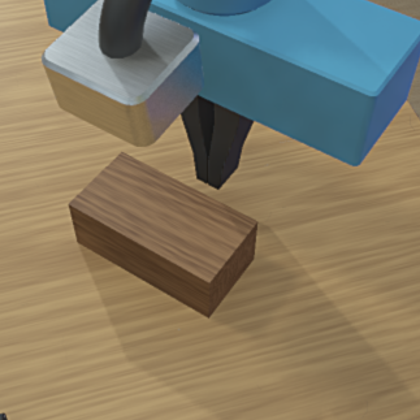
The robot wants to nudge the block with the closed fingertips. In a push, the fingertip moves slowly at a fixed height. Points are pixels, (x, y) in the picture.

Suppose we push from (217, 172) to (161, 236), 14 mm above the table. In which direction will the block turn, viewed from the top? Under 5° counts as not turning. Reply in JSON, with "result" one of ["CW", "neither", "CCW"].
{"result": "neither"}
